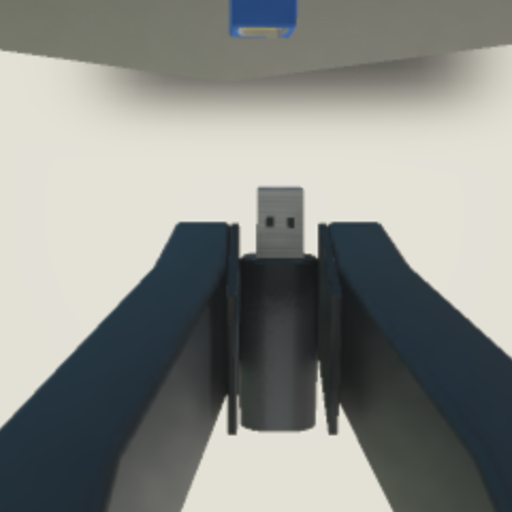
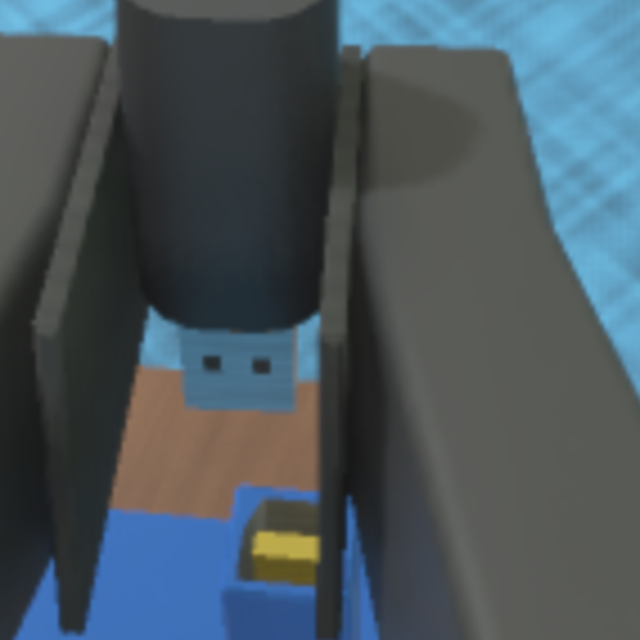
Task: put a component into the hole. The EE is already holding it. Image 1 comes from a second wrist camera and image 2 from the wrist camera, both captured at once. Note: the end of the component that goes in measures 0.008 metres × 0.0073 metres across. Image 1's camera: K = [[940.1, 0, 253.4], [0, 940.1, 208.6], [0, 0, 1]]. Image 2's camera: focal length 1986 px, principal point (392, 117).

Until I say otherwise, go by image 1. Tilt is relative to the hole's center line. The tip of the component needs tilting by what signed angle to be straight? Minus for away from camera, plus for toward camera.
-5°
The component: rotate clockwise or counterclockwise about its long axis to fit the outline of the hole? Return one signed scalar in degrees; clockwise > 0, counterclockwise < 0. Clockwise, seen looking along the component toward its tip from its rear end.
4
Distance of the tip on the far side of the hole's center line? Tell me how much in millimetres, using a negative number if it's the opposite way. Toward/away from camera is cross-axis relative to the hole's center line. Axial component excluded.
-0.1
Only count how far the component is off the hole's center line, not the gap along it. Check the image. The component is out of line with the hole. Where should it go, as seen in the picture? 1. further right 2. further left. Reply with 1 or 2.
2
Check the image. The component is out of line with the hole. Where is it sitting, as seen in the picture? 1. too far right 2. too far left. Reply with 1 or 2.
1
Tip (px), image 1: (280, 187)
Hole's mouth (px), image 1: (262, 32)
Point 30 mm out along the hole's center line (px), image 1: (262, 206)
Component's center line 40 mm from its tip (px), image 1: (277, 414)
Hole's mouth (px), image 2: (291, 541)
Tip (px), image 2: (243, 372)
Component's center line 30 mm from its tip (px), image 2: (231, 85)
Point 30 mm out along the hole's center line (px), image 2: (283, 348)
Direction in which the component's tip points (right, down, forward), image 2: [-0.03, 0.70, 0.72]
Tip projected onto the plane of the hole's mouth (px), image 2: (255, 542)
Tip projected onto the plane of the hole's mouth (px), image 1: (280, 32)
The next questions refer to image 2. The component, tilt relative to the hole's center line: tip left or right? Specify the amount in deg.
Left, 1°
